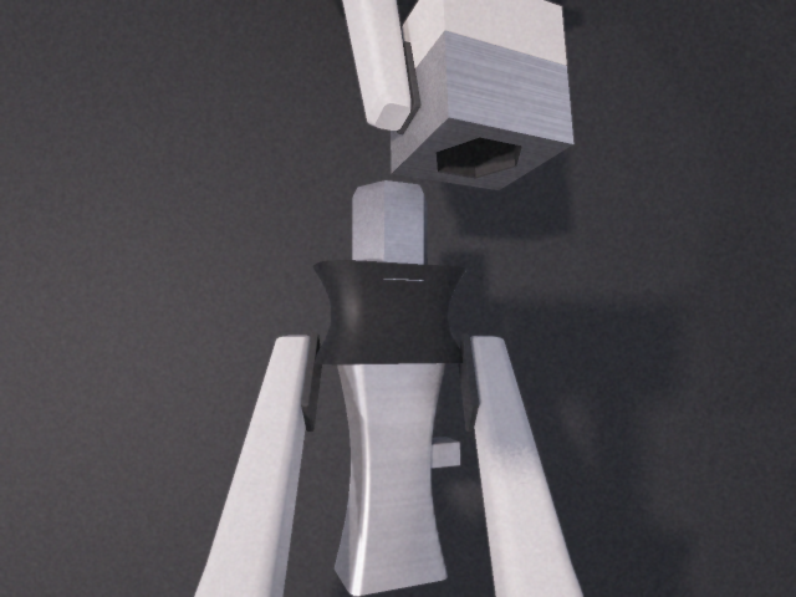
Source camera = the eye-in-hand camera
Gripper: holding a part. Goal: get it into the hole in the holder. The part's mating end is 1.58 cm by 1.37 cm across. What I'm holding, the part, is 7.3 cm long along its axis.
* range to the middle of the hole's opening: 10.9 cm
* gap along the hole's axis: 6 mm
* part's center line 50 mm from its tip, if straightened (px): [397, 450]

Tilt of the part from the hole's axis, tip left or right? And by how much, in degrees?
right, 2°

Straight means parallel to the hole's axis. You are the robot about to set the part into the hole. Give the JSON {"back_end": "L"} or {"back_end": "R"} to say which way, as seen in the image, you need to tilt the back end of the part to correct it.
{"back_end": "R"}
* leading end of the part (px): [391, 191]

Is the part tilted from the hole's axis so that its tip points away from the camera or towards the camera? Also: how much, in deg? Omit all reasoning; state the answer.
towards, 5°

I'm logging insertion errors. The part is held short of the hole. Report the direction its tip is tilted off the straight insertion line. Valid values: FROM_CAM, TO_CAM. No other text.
TO_CAM
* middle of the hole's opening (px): [477, 159]
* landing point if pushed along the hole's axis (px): [390, 160]
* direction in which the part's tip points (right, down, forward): [0.00, -1.00, 0.08]

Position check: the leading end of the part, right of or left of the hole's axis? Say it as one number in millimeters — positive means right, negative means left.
-18

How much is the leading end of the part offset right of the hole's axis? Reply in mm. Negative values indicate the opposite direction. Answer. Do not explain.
-18
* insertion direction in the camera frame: [-0.02, -0.98, 0.17]

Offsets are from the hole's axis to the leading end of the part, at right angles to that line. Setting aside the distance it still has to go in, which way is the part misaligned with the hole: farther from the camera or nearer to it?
Nearer
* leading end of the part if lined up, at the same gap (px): [479, 189]
